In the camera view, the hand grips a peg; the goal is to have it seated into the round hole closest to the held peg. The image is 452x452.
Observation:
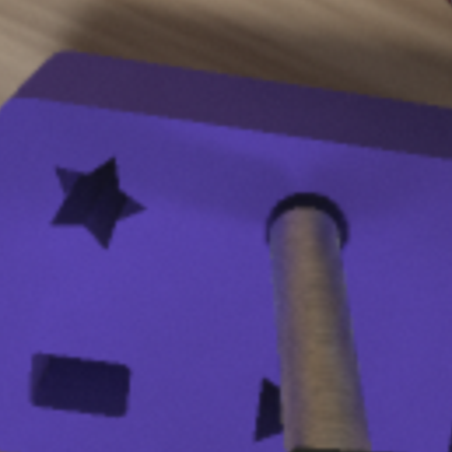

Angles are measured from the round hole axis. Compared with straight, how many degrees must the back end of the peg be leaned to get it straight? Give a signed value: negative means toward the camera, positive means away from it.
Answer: -12°

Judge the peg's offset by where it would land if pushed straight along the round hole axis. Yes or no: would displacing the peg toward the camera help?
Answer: No

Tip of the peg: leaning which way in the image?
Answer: Left
